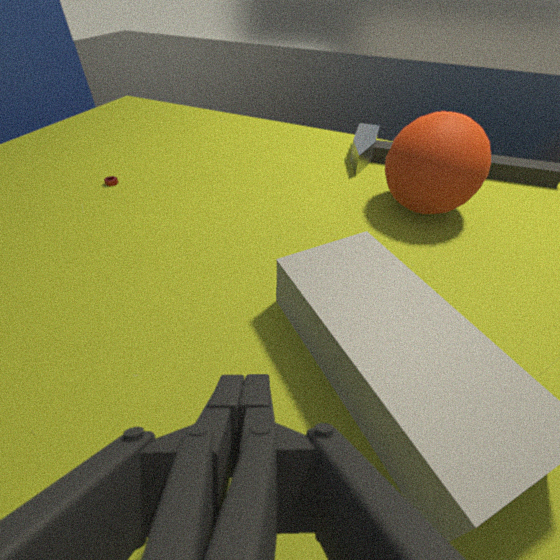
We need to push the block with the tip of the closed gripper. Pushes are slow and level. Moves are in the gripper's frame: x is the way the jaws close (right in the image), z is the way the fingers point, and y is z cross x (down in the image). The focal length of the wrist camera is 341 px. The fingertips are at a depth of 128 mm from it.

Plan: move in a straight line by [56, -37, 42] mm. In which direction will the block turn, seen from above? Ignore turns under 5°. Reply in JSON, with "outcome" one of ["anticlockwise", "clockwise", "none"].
{"outcome": "clockwise"}

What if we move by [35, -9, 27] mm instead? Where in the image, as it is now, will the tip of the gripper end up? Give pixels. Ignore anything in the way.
[326, 360]
